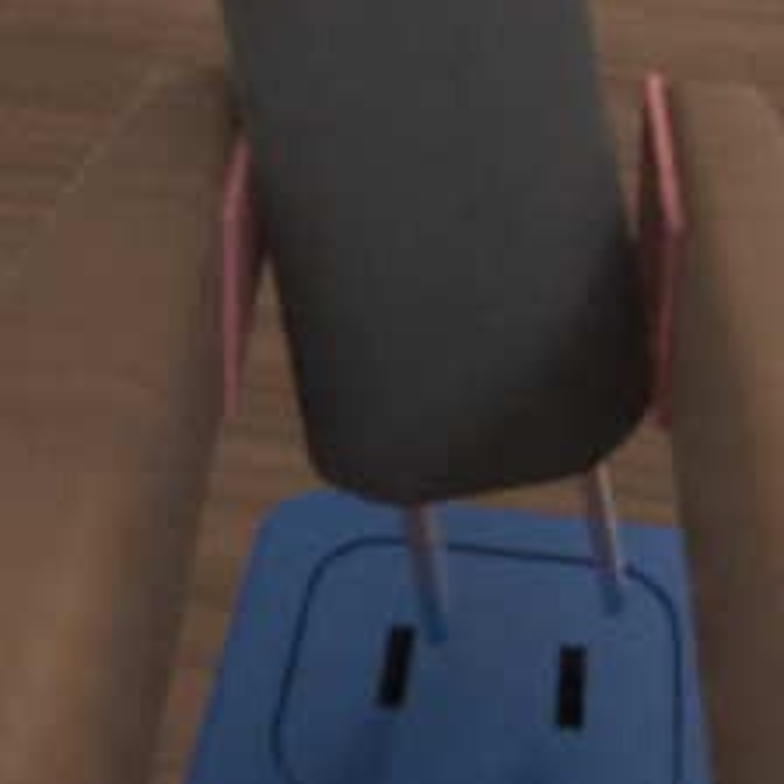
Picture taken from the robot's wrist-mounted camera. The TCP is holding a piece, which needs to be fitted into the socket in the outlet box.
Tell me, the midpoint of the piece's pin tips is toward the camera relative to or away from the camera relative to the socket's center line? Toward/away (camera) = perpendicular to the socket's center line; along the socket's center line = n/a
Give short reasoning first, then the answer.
Tip at [526, 601], socket at [483, 675]
Gap along the axis ≈ 5.3 mm
Pushed straight in, it lands at [523, 662]
Its miss has a component of 16.0 px away from the camera
Scale that way ≈ 12.13 px/mm
Offset = 16.0 / 12.13 = 1.3 mm
Answer: Away
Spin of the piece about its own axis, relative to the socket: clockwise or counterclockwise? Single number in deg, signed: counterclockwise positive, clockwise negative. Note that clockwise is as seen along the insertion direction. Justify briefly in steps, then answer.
Across its tip, its midline runs from [430, 617] to [623, 585]
Matched to the socket, that would run from [431, 610] to [623, 592]
So it's rolled about 6° counterclockwise
Answer: 6
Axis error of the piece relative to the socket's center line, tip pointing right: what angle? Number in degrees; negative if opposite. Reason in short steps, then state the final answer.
Tip at [526, 601]
30 mm back along its center line: [452, 208]
If it were straight, that would be at [545, 231]
The difference has a component of 94.7 px left
At about 14.3 px/mm, that's 94.7 / 14.3 = 6.6 mm
Its back end leans asin(6.6 / 30) = 13° that way, so its tip points right
Answer: 13
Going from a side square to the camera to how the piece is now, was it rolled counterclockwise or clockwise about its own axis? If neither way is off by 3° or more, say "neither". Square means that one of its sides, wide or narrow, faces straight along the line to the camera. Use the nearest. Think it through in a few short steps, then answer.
Across its tip, its midline runs from [430, 617] to [623, 585]
Square to the camera, that would run from [430, 626] to [621, 576]
So it's rolled about 7° clockwise
Answer: Clockwise
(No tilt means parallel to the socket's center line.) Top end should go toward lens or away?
toward
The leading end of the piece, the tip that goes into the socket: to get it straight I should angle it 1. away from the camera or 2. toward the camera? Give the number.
1
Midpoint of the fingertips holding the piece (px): [454, 159]
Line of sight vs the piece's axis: 53°
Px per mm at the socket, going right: 13.8
